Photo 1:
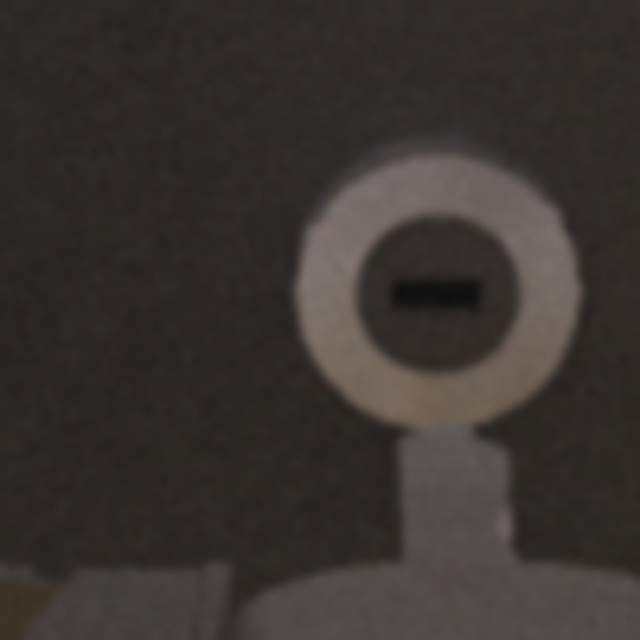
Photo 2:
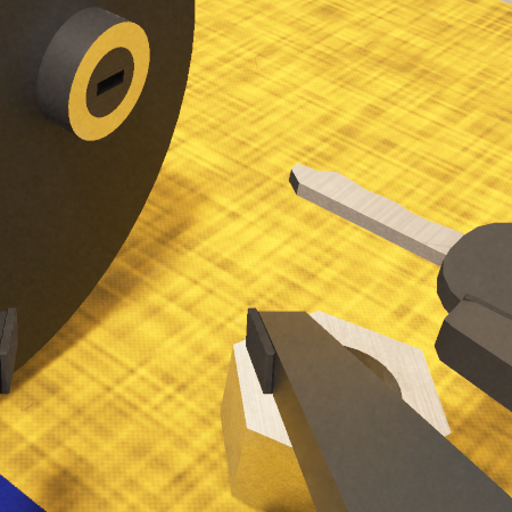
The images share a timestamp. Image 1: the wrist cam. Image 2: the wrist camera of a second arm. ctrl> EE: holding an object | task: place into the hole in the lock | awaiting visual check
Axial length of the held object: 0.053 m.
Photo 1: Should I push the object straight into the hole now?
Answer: Yes. It's lined up and straight, so slide it straight in.
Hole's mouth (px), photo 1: (438, 295)
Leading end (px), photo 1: (452, 440)
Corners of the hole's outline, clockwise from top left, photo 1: (392, 278), (484, 278), (484, 311), (391, 311)
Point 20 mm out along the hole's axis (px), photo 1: (445, 366)
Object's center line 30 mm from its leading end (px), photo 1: (469, 605)
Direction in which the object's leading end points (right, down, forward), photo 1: [0.00, -0.34, 0.94]
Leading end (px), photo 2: (293, 171)
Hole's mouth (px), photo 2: (110, 82)
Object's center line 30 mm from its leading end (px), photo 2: (469, 258)
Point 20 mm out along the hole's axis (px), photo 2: (203, 127)
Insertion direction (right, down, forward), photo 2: [-0.75, -0.47, 0.47]
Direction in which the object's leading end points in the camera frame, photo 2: [-0.75, -0.47, 0.46]
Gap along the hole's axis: 37.6 mm
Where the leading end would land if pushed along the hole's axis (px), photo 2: (110, 82)
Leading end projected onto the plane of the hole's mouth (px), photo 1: (438, 295)
